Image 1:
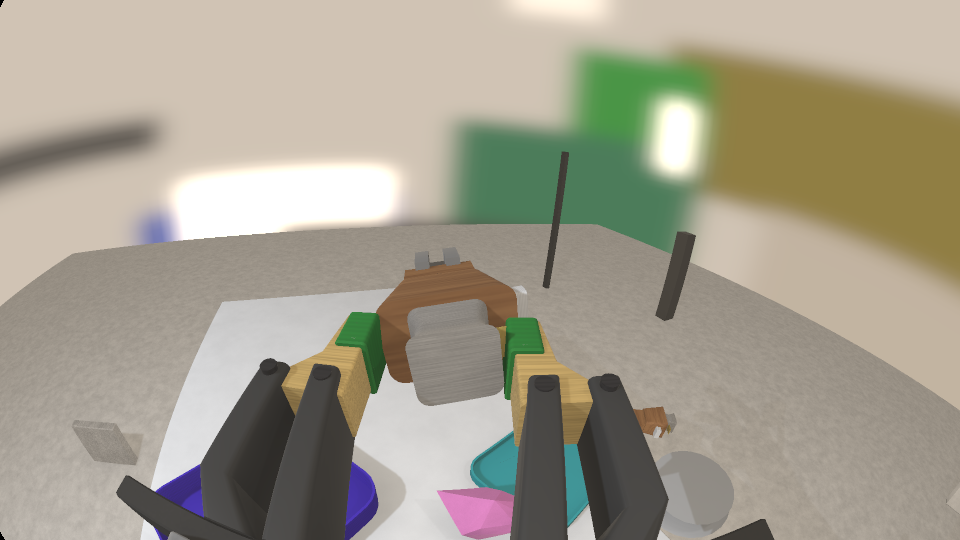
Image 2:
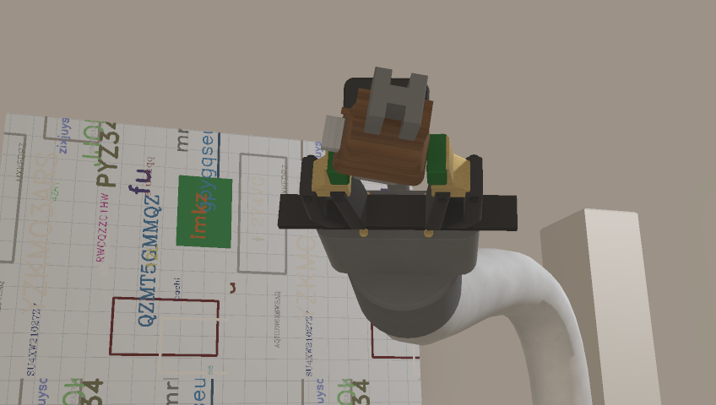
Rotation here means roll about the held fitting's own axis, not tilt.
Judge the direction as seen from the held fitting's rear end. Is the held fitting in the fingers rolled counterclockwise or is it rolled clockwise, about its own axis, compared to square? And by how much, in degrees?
counterclockwise, 7°
